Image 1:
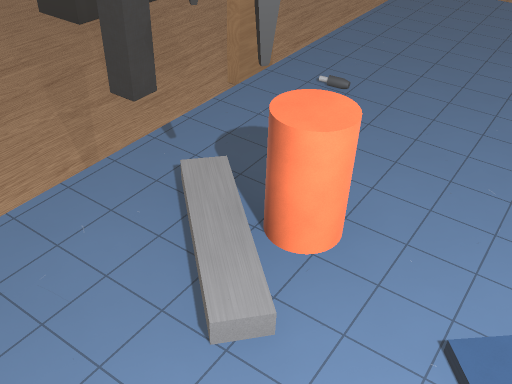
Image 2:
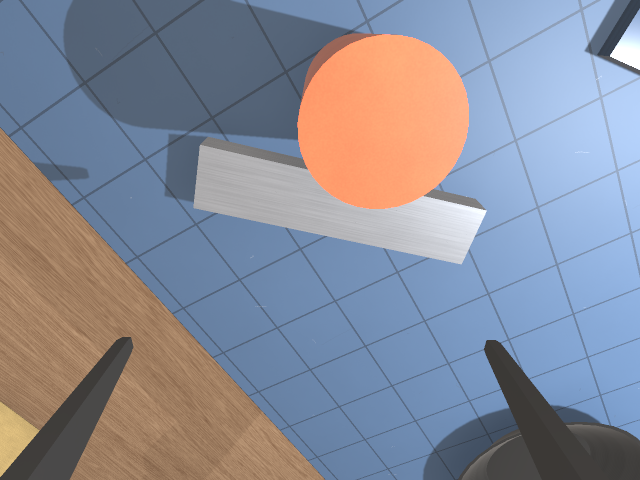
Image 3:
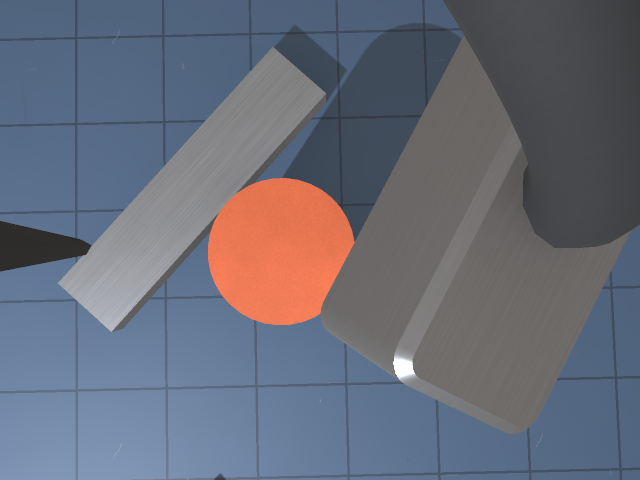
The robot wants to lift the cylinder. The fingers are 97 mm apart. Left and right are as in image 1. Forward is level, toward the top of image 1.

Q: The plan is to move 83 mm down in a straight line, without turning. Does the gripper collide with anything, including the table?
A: No
